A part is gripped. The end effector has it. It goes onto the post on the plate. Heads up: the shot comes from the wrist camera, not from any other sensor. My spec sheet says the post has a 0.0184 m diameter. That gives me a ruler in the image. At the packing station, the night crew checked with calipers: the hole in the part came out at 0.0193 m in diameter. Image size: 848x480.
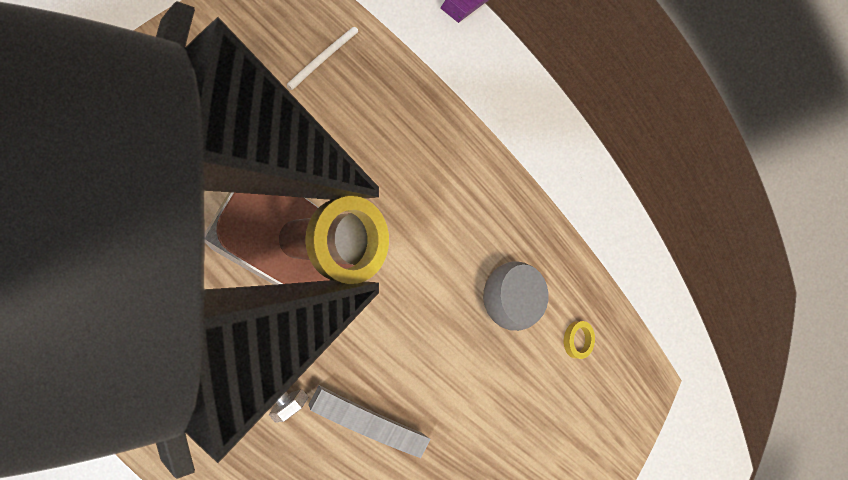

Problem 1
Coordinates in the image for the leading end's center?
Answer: [343, 239]

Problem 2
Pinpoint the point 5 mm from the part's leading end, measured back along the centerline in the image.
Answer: [351, 239]

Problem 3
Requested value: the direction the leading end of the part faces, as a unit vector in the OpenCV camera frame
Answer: [-0.67, 0.00, 0.74]

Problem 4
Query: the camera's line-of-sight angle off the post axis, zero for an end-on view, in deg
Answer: 32 degrees

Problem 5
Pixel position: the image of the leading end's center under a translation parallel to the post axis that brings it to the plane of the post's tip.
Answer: [341, 239]

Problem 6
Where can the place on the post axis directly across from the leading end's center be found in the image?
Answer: [359, 238]

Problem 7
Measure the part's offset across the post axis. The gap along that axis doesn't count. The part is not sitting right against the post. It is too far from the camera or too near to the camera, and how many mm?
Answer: Too near to the camera, by 7 mm.

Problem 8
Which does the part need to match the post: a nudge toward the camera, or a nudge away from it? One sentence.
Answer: It needs a nudge away from the camera.
